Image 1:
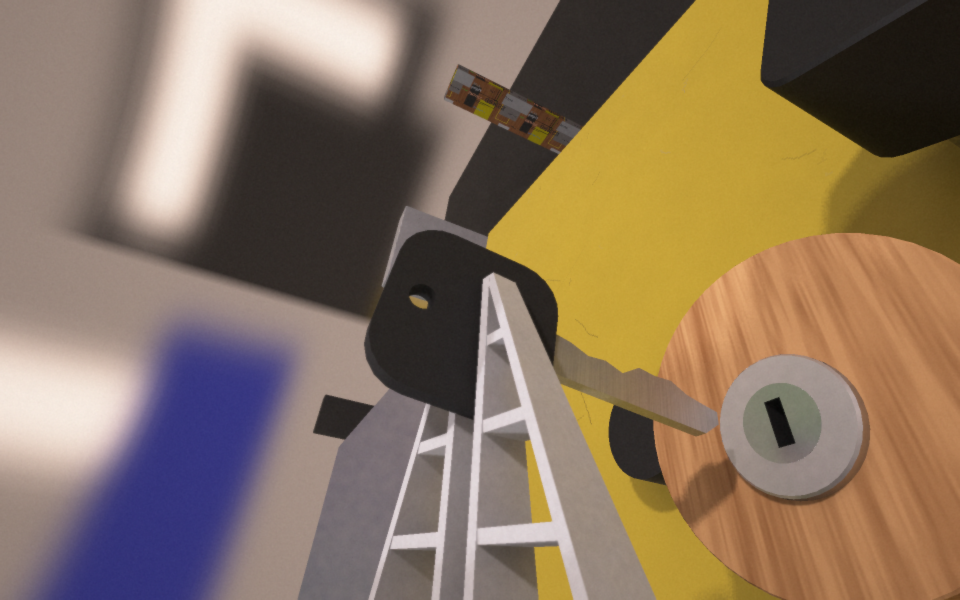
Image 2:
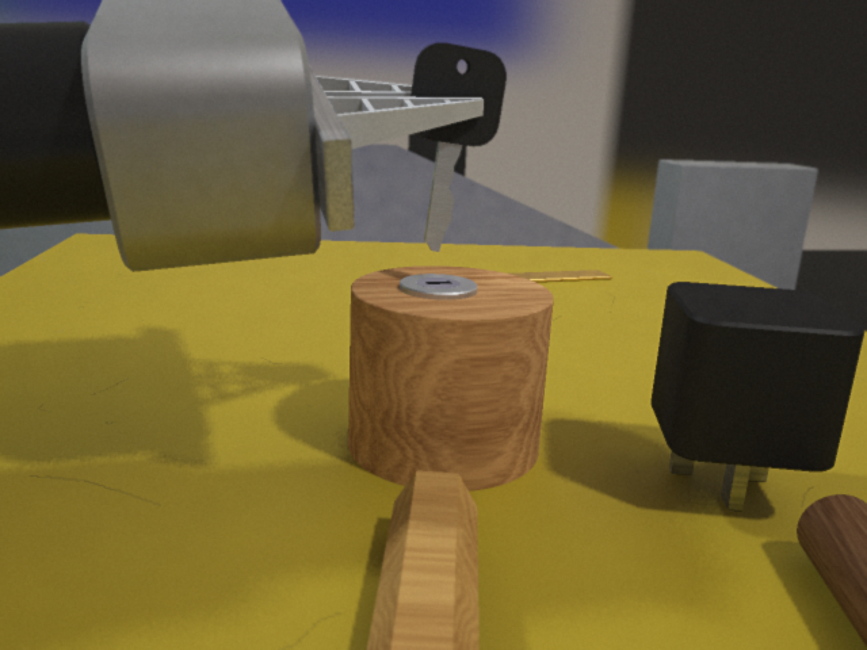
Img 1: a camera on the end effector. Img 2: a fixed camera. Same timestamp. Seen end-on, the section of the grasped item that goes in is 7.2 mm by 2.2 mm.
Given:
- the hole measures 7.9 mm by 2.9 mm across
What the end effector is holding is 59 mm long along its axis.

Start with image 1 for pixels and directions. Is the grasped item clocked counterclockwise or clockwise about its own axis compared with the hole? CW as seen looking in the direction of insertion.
Clockwise
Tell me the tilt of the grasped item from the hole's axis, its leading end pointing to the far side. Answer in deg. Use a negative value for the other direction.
-5
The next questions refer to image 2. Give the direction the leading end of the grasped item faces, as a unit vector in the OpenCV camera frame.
[-0.15, 0.96, 0.24]
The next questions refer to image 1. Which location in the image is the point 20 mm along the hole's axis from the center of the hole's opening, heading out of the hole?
(687, 393)
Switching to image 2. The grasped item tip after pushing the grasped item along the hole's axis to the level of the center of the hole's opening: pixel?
(433, 278)
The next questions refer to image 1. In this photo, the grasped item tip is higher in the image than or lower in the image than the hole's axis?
Lower
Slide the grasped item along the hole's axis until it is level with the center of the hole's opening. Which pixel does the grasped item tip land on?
(749, 430)
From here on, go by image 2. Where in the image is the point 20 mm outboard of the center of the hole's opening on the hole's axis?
(442, 216)
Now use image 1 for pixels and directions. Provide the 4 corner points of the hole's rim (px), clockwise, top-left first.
(764, 402), (779, 396), (795, 443), (779, 448)
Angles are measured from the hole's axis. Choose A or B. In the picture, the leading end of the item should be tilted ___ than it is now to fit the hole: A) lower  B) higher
B
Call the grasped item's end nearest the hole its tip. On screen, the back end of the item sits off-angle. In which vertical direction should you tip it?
Down
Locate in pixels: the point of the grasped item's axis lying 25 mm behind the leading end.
(588, 369)
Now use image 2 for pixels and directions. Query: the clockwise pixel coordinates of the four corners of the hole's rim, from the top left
(424, 282), (449, 281), (452, 283), (427, 284)
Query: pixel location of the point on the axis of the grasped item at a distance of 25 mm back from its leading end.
(447, 167)
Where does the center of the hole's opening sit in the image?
(438, 282)
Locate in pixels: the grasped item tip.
(434, 250)
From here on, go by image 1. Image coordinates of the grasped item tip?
(712, 420)
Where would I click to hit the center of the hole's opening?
(779, 422)
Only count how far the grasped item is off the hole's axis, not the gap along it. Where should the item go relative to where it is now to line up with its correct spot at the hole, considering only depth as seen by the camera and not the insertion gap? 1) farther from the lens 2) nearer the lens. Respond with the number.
2
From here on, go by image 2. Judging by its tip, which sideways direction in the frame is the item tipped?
Left
